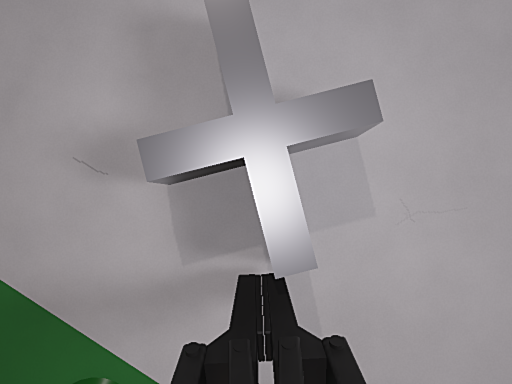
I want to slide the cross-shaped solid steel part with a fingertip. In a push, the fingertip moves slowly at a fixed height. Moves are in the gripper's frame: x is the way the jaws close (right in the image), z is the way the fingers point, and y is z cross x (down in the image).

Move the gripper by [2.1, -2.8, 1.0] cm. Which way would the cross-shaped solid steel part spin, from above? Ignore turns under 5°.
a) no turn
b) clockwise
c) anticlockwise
c

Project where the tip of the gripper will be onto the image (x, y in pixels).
[304, 219]
